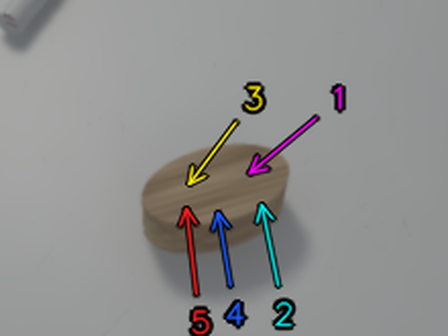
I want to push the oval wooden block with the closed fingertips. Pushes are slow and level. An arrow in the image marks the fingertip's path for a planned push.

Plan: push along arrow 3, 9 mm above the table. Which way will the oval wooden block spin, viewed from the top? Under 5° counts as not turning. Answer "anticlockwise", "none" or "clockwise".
anticlockwise
